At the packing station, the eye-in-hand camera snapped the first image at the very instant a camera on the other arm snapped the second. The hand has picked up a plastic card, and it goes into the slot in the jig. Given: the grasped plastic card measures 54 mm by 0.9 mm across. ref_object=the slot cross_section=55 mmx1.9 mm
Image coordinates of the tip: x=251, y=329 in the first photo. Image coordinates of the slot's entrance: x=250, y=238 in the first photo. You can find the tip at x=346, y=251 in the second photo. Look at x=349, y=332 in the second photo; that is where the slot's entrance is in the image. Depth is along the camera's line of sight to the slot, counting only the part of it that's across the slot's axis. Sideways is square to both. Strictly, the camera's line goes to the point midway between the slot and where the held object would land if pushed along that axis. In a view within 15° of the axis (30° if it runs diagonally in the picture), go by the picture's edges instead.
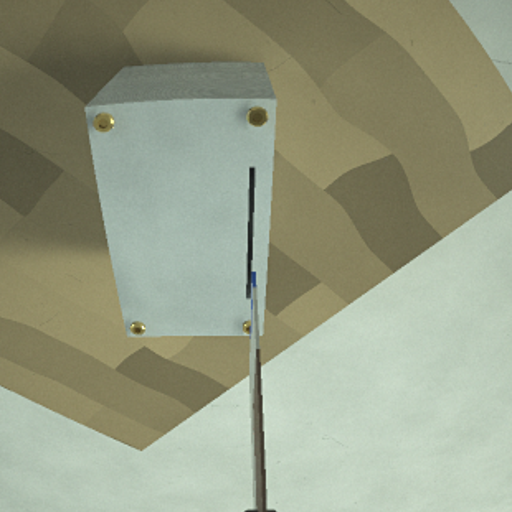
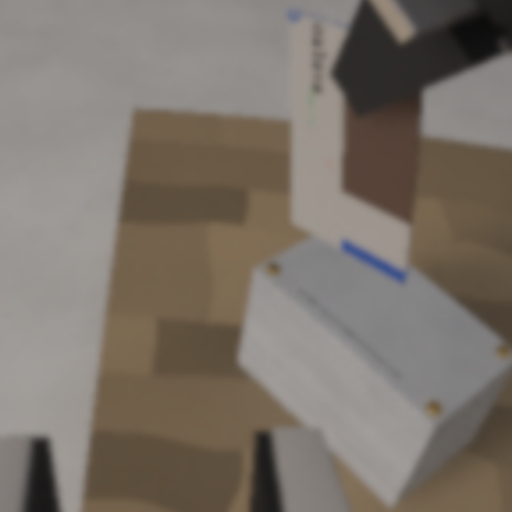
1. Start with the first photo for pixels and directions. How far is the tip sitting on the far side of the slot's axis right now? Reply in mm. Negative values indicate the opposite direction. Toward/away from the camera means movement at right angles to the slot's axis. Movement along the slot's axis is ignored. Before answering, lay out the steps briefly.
The first photo: tip at x=251, y=329, slot at x=250, y=238
The second photo: tip at x=346, y=251, slot at x=349, y=332
Let g be the gap along the axis, d the offset away from the first photo's camera, and s the offset to the right in the first photo
s ≈ -1.2 mm
In the first photo it looks 28.3 mm out along the axis: 0.53 g + 0.85 d + 0.01 s = 28.3
In the second photo it looks -10.1 mm across the axis (right is positive): -0.9 d - 0.43 s = -10.1
Solving: g = 34.5 mm, d = 11.8 mm
=> 11.8
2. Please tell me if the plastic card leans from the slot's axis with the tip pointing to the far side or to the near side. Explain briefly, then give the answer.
If it were straight, the plastic card would be seen about 43° from end-on
It's seen about 55° from end-on
Its rear end leans 55 - 43 = 12° to the far side, so its tip points to the near side
=> near side
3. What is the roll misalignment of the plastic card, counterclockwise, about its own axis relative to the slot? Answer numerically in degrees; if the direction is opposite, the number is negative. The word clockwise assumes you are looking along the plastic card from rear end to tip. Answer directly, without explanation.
1
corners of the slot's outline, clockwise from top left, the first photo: x=249, y=168, x=255, y=168, x=250, y=297, x=246, y=297
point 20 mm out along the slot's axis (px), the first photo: x=252, y=272
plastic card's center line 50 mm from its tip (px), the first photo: x=258, y=486
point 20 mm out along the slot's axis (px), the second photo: x=360, y=297
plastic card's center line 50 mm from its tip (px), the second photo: x=351, y=129
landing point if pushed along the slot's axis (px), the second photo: x=328, y=313
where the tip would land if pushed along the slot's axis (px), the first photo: x=248, y=265
